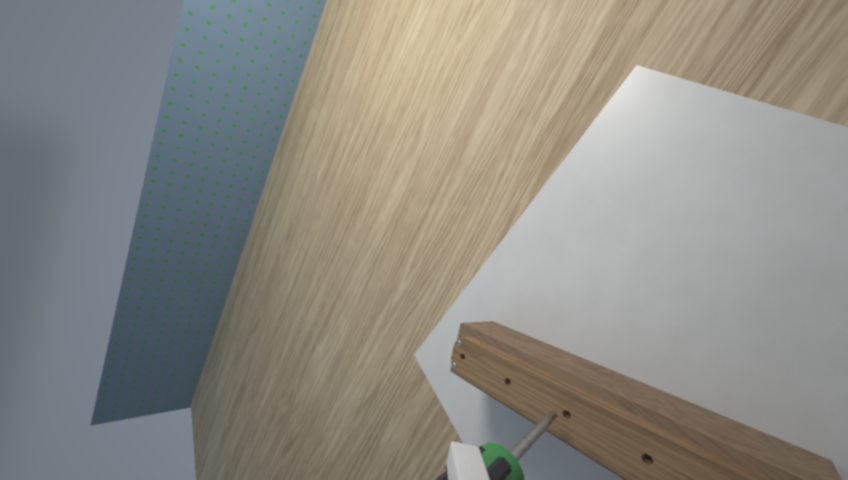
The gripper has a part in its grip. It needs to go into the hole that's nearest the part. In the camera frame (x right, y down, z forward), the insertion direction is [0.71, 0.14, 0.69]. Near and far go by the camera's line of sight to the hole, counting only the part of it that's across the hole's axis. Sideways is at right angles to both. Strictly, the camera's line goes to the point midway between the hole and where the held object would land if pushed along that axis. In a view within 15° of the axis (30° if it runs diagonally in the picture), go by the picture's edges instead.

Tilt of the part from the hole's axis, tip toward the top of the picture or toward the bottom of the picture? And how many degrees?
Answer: up, 6.7°
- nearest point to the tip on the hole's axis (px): [560, 417]
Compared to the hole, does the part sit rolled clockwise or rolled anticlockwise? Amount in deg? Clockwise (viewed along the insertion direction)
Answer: Can't tell exactly from this view: somewhere between 20.0° clockwise and 12.0° anticlockwise. A closer look or another angle would help.
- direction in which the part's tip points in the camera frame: [0.62, 0.11, 0.78]
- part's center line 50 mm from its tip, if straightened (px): [506, 439]
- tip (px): [553, 414]
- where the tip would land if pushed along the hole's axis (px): [559, 410]
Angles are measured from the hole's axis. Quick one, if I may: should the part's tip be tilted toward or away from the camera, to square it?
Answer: Toward
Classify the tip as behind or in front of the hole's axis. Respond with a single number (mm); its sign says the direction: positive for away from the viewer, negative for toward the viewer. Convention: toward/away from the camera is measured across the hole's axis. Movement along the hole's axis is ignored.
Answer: 2.8
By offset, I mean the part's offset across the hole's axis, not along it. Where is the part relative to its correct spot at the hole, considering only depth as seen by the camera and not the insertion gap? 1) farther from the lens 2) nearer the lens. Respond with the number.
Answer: 1
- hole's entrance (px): [566, 414]
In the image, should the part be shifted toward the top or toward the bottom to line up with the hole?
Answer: Toward the bottom
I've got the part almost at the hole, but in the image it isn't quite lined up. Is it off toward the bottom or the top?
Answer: top
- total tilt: 7.9°
